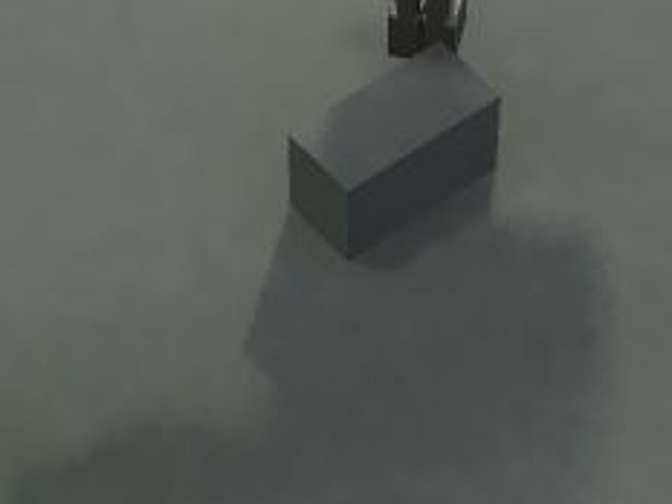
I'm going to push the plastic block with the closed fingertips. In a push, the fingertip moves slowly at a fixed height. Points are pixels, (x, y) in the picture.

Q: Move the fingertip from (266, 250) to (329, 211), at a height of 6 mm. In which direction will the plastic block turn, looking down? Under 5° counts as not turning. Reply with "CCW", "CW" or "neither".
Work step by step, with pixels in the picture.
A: In the picture, it goes mostly right.
The center of mass is at (394, 150). Projected to the push's height, it's at (393, 171).
The push's line passes through the center of mass.
Pushing right, through the center of mass, slides it with almost no turn.
Answer: neither
